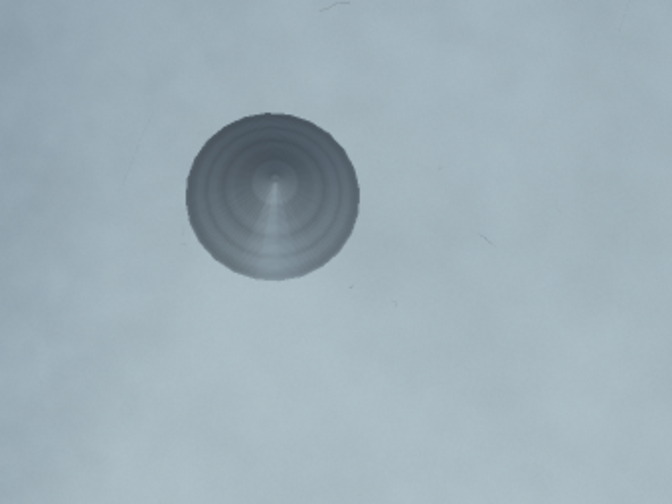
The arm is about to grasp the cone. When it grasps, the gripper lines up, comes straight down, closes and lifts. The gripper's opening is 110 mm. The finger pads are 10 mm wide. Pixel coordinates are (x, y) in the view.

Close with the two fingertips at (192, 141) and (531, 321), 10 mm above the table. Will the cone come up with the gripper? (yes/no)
no
